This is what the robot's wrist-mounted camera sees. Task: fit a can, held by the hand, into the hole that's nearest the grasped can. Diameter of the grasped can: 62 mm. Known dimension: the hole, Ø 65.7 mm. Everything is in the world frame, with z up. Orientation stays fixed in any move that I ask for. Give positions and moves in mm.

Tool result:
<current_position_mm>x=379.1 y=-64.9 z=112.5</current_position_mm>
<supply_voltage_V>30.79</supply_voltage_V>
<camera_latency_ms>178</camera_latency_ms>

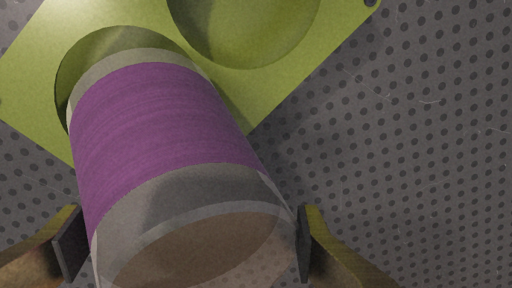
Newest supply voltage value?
30.79 V
